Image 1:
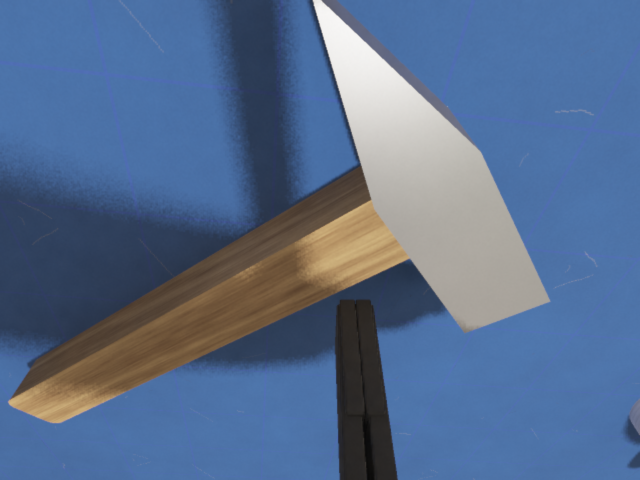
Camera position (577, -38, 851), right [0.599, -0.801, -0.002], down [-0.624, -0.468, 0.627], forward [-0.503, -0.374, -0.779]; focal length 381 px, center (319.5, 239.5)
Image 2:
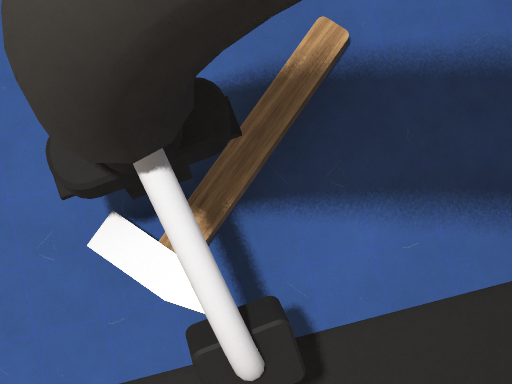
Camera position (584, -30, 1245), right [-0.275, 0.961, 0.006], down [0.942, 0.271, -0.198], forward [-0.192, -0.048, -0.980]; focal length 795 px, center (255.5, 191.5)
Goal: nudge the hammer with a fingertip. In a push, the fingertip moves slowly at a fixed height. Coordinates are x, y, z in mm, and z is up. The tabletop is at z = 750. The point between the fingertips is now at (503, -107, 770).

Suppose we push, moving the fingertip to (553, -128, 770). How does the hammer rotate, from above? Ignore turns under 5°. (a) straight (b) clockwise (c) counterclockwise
c
